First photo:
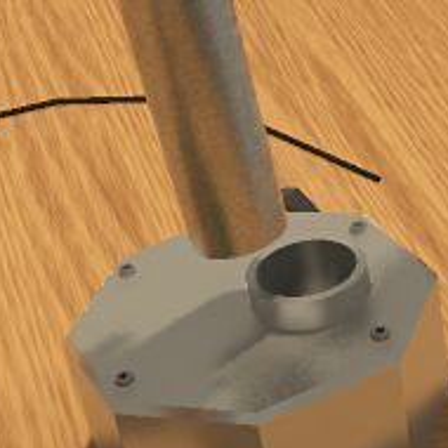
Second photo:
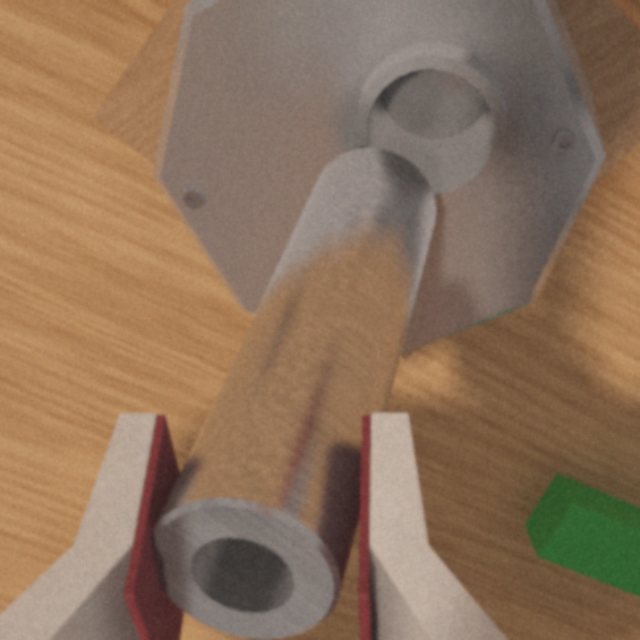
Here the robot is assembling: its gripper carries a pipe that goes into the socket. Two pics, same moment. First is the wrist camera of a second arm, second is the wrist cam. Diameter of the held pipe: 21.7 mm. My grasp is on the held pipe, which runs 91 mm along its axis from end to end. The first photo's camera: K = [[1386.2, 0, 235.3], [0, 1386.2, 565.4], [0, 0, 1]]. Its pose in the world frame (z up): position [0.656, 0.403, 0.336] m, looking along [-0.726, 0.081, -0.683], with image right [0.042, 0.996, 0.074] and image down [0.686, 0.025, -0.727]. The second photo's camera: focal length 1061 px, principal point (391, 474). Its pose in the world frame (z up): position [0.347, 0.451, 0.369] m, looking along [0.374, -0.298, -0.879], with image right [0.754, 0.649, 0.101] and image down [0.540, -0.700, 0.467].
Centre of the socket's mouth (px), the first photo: (305, 267)
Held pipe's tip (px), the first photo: (239, 232)
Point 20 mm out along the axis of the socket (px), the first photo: (291, 186)
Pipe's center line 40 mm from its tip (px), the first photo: (190, 53)
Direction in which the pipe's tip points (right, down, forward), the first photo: [0.25, 0.73, 0.64]
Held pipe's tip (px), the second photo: (374, 207)
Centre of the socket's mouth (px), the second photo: (430, 133)
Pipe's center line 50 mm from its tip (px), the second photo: (317, 368)
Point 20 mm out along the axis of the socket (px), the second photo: (425, 180)
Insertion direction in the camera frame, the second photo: [0.07, -0.63, 0.77]
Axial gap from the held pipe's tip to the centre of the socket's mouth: 11.0 mm
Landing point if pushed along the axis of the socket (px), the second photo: (379, 181)
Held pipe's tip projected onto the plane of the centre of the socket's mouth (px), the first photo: (248, 275)
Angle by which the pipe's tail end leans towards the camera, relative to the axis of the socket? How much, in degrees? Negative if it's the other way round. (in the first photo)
-3
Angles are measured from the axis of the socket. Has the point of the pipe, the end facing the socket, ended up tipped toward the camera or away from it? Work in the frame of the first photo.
Toward the camera
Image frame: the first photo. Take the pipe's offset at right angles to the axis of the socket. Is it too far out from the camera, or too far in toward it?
Too far out from the camera, 1.4 mm.
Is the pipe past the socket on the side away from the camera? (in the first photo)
Yes
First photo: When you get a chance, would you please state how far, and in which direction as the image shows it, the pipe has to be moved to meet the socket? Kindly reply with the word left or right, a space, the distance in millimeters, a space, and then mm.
right 12.8 mm
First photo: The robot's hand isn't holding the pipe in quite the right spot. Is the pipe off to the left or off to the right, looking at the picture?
It's off to the left.
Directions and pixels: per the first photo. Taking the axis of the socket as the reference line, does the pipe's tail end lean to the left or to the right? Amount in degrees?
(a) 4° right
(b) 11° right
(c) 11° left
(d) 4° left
d
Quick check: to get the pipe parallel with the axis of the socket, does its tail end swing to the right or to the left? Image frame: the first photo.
Right
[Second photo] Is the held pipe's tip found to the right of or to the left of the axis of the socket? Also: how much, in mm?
Left, 7.8 mm
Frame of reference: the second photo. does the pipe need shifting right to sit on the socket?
yes
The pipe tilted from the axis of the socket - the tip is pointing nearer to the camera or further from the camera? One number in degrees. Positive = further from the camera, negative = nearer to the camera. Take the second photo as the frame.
-1
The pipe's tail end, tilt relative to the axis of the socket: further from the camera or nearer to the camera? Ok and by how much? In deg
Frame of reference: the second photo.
Further, 1°
